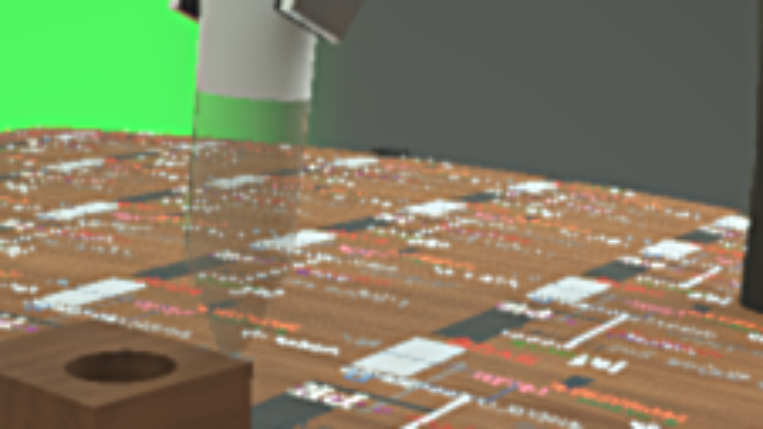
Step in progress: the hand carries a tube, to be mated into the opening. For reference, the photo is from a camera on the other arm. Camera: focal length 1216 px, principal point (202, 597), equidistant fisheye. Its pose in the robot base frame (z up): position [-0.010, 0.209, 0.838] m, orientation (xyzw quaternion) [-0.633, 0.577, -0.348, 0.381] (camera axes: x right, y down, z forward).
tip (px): (231, 349)
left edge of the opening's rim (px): (64, 367)
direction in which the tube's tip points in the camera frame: [-0.07, 0.86, 0.51]
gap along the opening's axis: 0.4 mm

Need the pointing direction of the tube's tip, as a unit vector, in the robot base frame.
[0.04, 0.07, -1.00]

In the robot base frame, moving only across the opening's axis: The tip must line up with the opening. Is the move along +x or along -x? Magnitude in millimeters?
Unclear from this view: probably between 23.0 mm -x and 12.0 mm -x. I'd look again from closer, or from another side.

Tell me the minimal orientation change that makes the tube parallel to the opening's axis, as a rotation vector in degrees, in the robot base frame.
[-4, 2, 0]

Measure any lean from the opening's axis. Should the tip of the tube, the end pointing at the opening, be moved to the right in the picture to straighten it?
Yes

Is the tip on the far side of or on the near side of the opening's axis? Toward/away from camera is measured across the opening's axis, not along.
far side

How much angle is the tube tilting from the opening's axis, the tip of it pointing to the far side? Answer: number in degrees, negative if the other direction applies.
3
